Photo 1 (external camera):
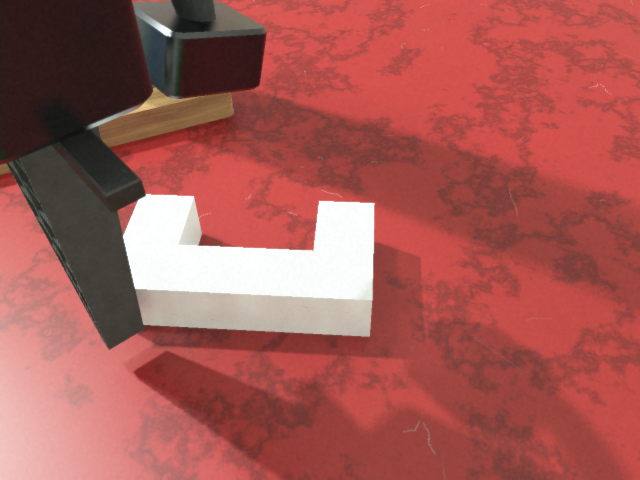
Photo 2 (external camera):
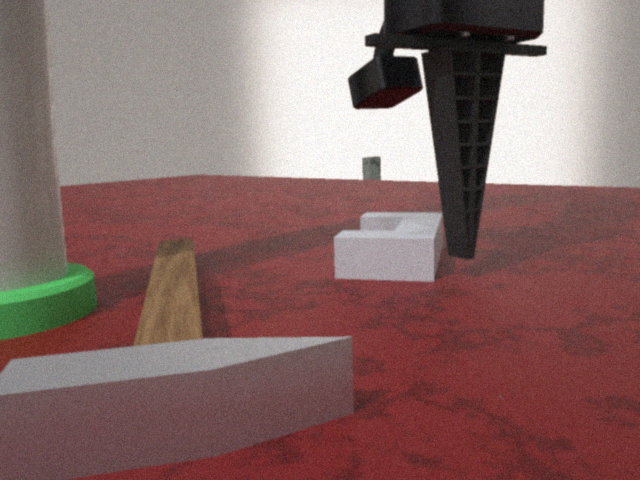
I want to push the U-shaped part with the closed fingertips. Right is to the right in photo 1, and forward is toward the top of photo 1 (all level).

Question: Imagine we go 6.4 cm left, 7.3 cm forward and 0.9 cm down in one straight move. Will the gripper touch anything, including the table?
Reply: Yes
